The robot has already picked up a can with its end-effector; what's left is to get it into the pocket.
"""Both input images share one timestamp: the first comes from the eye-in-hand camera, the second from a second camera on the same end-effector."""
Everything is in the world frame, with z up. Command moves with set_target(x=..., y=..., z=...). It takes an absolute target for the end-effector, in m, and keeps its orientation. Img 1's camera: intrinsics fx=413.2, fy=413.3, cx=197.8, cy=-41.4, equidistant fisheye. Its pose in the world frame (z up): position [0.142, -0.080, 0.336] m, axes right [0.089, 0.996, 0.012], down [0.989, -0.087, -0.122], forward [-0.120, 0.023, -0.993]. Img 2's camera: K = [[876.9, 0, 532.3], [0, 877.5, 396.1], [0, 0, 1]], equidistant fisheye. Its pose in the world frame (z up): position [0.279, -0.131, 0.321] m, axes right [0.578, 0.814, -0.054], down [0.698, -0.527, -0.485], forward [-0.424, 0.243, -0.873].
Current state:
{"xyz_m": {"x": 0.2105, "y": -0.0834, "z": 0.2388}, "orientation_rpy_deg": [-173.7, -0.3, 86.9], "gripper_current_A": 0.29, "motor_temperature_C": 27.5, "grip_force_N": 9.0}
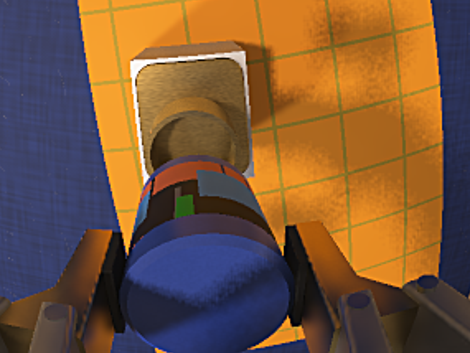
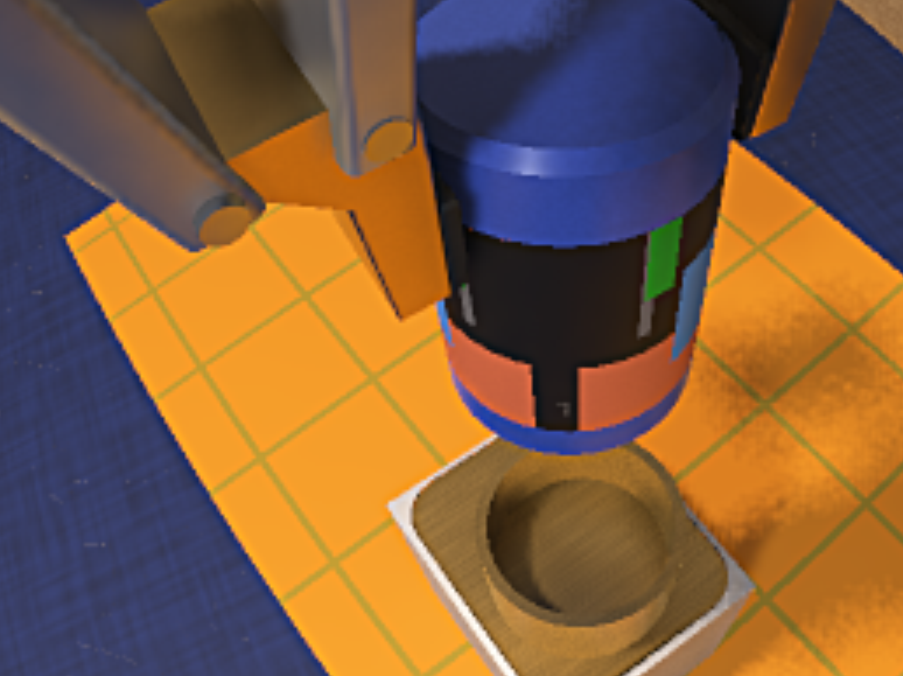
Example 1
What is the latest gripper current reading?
0.29 A
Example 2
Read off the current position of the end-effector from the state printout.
{"x": 0.2105, "y": -0.0834, "z": 0.2388}
